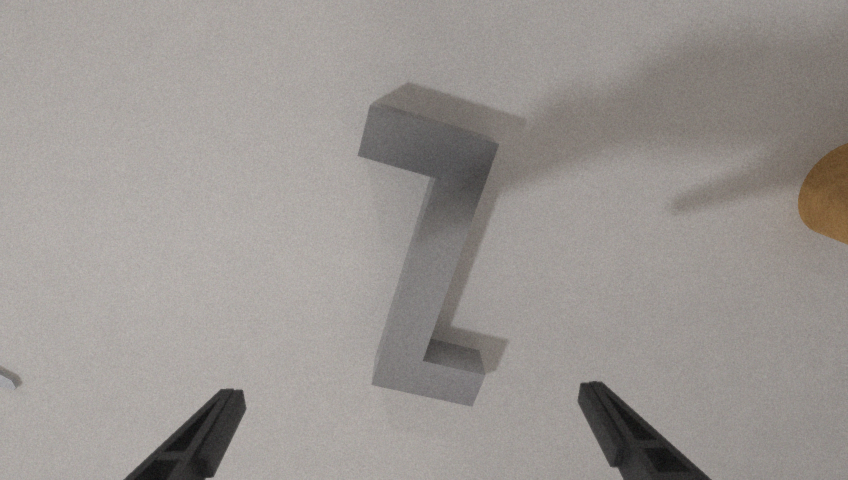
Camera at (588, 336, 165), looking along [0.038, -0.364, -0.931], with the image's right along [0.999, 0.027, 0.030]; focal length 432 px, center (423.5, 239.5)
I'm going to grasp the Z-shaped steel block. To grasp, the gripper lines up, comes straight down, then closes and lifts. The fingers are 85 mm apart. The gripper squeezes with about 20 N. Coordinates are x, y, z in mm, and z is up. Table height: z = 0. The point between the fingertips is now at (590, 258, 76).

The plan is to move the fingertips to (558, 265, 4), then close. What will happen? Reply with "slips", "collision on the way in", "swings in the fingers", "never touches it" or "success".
collision on the way in
